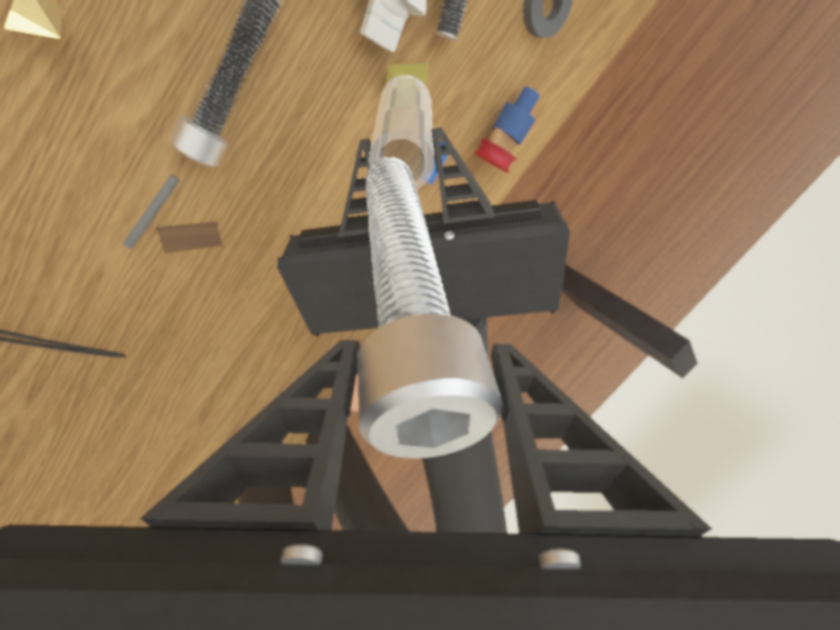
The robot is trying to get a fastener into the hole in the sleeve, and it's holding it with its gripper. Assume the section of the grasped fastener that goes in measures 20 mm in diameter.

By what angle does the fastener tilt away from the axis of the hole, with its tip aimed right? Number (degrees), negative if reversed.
-8

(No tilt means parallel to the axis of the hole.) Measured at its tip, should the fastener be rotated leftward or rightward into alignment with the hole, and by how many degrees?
Rightward, 8°

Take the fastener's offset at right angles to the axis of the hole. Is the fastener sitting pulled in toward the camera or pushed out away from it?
Pushed out away from the camera, 3 mm.

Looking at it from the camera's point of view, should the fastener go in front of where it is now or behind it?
front

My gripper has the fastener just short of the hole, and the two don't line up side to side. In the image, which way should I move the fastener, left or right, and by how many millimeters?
Right, 5 mm

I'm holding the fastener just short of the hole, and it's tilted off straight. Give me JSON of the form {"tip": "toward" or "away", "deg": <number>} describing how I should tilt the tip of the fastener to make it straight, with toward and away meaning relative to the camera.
{"tip": "toward", "deg": 3}

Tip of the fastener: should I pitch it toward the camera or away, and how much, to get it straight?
Toward, 3°
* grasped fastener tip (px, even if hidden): (389, 179)
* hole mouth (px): (401, 163)
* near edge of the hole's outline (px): (404, 139)
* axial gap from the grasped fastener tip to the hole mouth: 10 mm
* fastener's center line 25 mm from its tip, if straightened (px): (385, 213)
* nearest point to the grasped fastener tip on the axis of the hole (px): (400, 174)
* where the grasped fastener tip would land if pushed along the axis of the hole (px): (390, 167)
